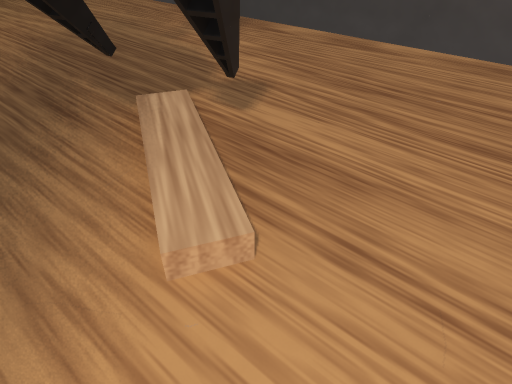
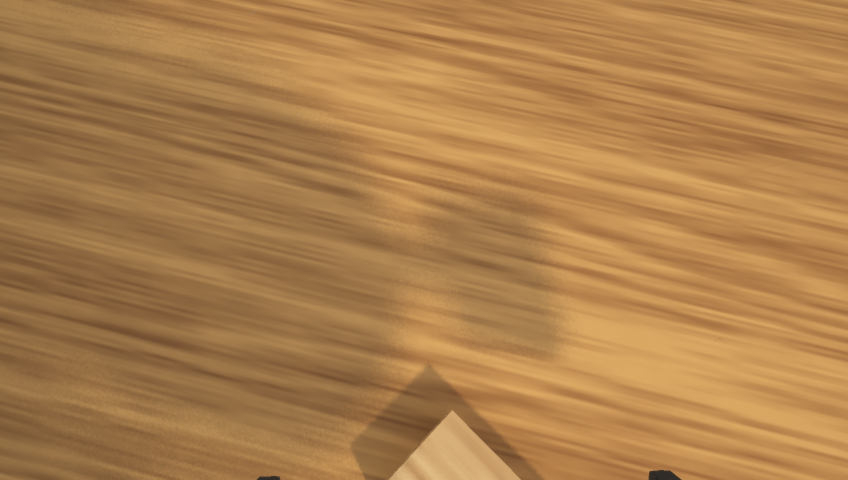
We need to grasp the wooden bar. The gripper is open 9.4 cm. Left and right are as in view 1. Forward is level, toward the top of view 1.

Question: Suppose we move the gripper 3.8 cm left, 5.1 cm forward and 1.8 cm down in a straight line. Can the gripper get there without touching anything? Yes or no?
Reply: Yes
